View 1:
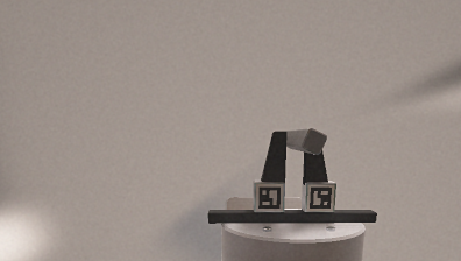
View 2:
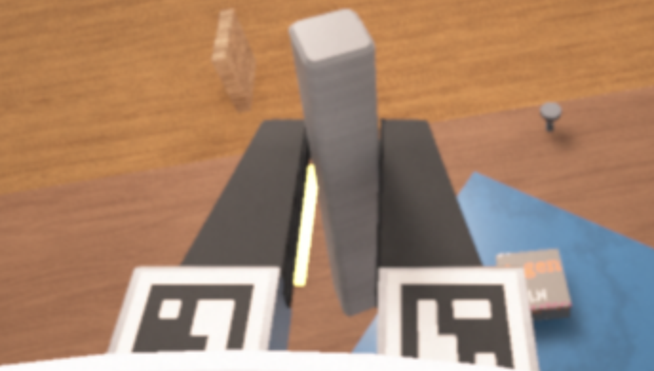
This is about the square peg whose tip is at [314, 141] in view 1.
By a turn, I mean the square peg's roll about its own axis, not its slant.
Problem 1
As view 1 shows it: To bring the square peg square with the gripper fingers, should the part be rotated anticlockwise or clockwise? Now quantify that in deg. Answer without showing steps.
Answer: anticlockwise, 23 deg

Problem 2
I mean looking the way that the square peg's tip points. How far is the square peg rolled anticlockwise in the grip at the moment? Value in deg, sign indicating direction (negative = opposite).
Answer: 23

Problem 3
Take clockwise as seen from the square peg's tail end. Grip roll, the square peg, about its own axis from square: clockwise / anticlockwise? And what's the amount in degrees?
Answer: anticlockwise, 23 deg

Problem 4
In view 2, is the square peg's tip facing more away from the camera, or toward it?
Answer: away
